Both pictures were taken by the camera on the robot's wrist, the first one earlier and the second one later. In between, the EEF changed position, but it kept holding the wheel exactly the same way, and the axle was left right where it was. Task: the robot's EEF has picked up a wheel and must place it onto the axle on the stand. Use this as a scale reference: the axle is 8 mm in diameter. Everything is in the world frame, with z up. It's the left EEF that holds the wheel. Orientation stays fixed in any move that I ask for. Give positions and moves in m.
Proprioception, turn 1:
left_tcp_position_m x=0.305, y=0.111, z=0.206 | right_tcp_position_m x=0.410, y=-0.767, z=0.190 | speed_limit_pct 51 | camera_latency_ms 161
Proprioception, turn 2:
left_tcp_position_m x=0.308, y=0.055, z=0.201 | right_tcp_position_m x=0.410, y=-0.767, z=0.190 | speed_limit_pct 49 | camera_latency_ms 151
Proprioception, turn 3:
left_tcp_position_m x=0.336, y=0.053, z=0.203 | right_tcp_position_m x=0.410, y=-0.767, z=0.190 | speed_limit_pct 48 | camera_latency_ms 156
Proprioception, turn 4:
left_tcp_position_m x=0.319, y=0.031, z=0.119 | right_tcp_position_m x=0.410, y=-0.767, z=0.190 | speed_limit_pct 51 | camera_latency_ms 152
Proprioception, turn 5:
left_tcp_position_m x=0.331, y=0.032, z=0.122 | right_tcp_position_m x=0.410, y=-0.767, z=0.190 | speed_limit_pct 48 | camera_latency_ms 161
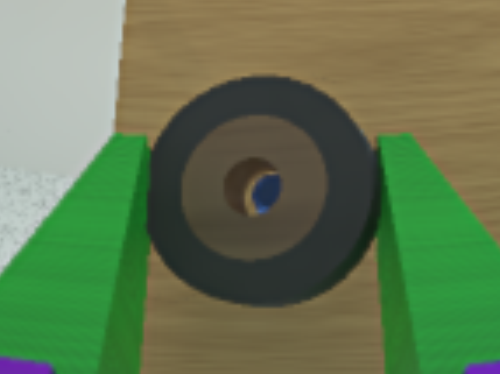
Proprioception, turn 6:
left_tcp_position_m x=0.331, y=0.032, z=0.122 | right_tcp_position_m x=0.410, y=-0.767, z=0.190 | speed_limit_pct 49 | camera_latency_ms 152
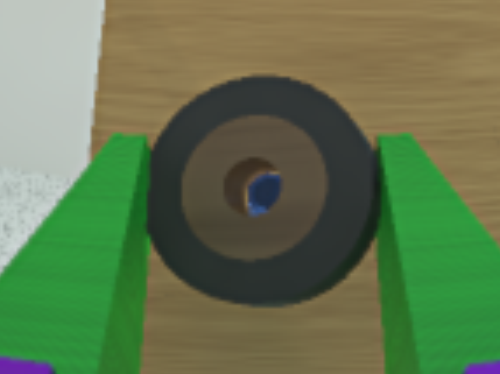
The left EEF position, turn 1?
x=0.305, y=0.111, z=0.206
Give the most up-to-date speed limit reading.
49%
